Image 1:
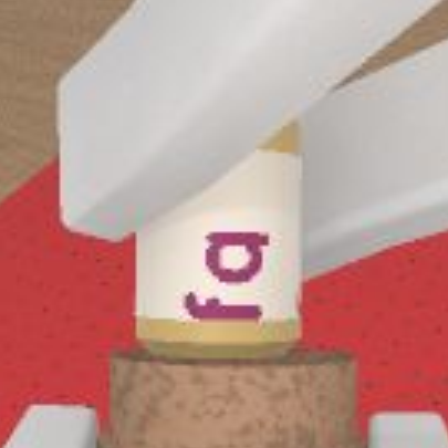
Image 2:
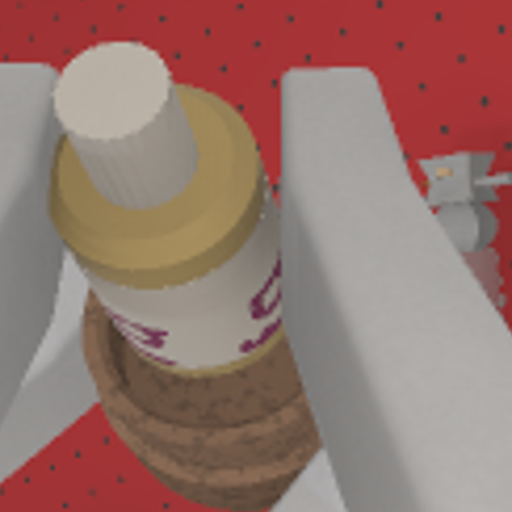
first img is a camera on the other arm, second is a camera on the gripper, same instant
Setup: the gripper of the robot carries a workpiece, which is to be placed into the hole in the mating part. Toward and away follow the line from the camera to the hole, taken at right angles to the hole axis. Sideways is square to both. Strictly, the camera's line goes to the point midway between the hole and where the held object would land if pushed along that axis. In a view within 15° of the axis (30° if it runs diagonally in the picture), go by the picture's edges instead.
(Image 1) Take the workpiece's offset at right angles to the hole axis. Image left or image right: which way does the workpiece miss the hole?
Image left
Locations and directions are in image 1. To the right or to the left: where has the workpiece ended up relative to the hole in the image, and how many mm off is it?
To the left, 2.0 mm
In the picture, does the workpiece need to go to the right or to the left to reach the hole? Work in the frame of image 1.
It needs to go to the right.
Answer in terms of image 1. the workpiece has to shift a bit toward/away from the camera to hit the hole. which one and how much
toward, 1.2 mm
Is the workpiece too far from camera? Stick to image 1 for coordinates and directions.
Yes
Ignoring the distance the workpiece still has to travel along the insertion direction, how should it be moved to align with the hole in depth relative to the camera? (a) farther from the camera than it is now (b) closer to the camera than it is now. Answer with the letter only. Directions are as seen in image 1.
b
